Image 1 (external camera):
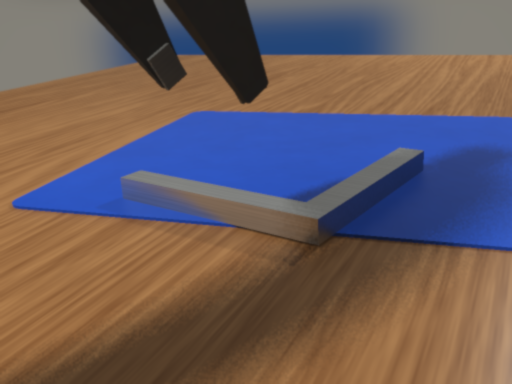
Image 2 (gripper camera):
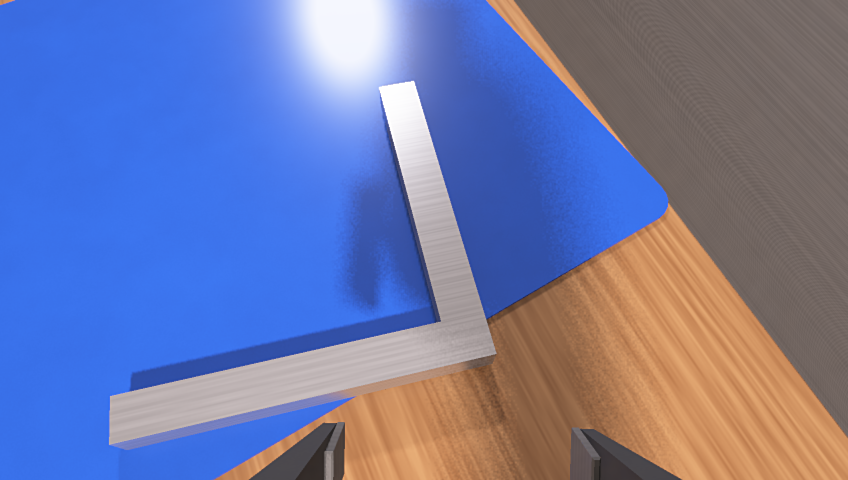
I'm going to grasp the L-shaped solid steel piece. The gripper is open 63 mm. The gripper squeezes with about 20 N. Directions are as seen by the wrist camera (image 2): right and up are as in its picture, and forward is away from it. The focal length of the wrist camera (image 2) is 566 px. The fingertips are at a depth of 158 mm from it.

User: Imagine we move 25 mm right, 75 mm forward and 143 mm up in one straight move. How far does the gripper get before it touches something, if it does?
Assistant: All the way

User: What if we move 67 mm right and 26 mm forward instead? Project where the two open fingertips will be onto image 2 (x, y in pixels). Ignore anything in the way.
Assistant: [560, 418] and [753, 422]

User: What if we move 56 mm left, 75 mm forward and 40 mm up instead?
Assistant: [234, 284] and [387, 287]

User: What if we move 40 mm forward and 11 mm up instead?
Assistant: [360, 375] and [540, 379]

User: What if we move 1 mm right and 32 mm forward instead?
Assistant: [360, 413] and [548, 417]

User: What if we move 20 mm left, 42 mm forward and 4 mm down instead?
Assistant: [303, 415] and [481, 419]

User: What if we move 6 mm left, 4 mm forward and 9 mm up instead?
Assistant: [326, 410] and [545, 415]

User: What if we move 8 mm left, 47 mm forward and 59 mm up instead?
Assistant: [342, 238] and [515, 242]

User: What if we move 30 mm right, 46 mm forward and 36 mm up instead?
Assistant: [446, 300] and [620, 304]
